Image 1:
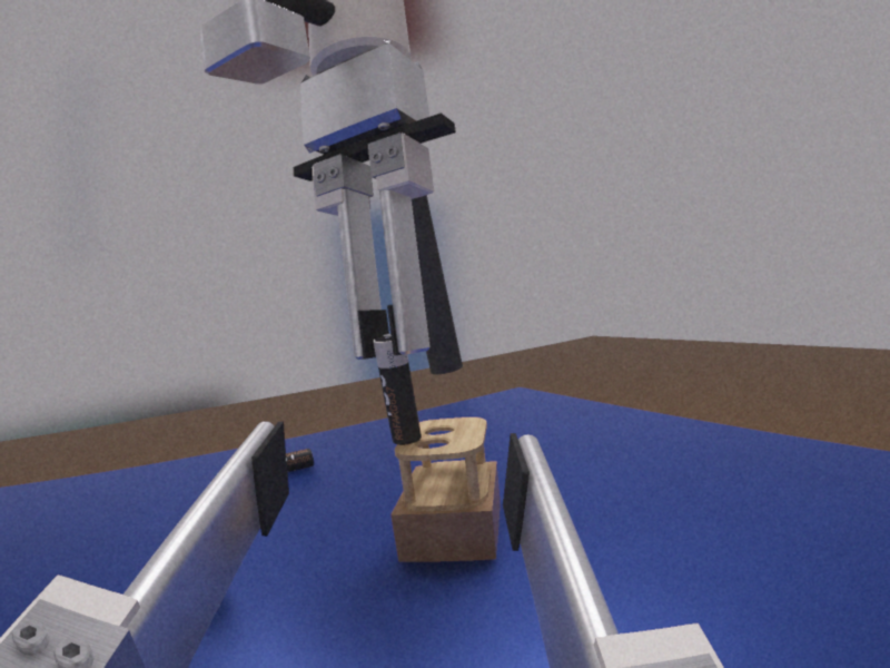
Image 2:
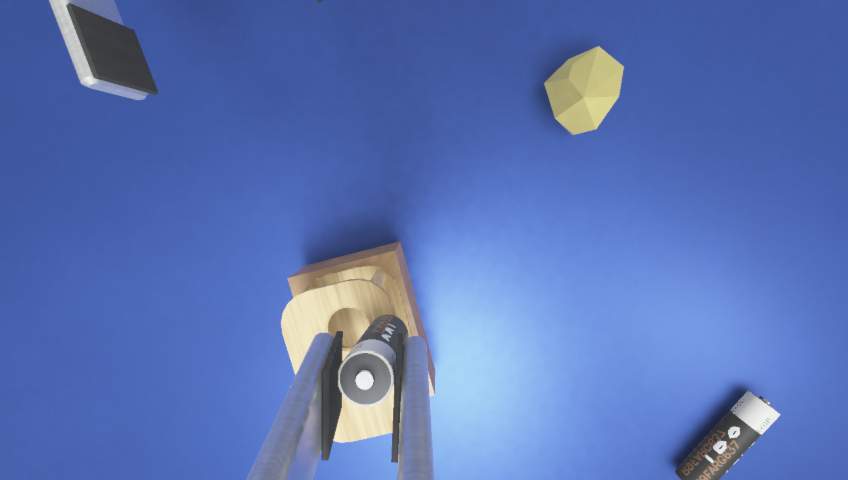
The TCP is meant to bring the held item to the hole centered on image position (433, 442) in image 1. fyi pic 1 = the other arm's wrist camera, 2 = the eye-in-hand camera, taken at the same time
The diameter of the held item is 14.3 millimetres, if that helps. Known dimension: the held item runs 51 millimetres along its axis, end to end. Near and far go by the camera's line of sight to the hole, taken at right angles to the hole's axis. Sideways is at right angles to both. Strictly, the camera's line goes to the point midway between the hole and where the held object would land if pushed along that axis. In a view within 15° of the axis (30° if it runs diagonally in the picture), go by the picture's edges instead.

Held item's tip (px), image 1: (407, 439)
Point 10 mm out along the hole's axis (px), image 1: (430, 422)
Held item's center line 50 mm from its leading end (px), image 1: (388, 337)
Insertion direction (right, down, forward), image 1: [0.11, 0.99, 0.09]
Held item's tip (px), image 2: (388, 334)
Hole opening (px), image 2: (348, 329)
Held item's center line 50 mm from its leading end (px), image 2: (365, 379)
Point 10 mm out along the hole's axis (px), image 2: (342, 338)
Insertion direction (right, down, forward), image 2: [0.04, -0.14, 0.99]
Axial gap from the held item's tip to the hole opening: 1 mm
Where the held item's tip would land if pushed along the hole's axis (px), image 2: (388, 333)
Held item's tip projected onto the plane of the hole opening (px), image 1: (407, 441)
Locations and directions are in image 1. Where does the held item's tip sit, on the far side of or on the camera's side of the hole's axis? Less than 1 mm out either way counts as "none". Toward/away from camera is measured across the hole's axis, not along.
Far side
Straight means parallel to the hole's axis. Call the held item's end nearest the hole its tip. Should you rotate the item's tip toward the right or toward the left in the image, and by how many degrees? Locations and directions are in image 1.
Toward the left, 2.7°
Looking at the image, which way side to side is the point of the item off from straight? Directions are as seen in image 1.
Right
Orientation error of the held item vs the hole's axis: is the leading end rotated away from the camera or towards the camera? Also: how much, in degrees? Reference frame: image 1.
Away, 6.2°
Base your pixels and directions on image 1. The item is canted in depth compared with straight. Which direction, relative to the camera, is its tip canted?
Away from the camera
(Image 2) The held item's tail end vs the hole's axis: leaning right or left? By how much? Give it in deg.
Left, 3.1°
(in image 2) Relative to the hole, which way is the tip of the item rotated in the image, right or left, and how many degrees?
Right, 3.1 degrees
